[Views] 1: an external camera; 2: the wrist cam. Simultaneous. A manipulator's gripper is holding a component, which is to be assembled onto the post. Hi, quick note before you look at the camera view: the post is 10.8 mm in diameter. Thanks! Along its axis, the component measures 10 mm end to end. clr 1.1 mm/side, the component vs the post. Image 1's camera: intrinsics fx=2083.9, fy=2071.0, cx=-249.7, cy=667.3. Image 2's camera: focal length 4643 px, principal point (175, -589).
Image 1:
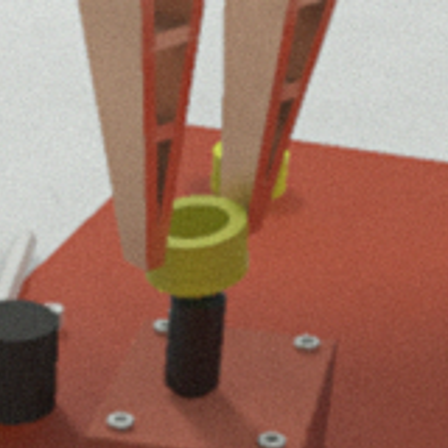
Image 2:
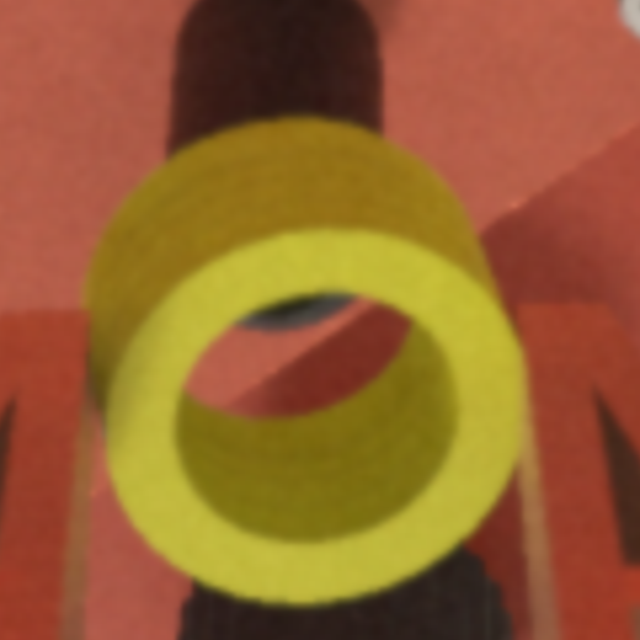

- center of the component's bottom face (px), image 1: (197, 270)
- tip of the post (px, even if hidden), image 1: (199, 287)
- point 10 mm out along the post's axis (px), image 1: (203, 238)
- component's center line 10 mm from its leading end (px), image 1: (194, 223)
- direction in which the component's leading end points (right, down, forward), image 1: [0.19, 0.75, 0.63]
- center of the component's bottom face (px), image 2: (282, 298)
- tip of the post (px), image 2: (270, 255)
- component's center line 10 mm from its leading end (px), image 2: (315, 413)
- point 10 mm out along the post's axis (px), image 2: (266, 366)
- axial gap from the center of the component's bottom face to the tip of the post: 3.5 mm
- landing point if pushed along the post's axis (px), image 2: (283, 260)
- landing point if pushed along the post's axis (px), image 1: (195, 287)
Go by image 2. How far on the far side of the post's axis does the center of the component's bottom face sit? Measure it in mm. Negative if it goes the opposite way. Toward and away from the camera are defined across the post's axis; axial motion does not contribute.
0.3
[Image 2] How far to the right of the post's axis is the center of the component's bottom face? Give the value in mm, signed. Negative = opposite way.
0.6
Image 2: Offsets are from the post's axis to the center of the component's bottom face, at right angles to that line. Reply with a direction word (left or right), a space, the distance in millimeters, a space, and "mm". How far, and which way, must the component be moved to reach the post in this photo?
left 0.6 mm
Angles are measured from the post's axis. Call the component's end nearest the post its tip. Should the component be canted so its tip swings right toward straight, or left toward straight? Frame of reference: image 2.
Right
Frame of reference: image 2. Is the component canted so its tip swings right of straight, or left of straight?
Left
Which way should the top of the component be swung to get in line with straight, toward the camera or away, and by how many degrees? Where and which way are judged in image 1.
Away from the camera, 6°
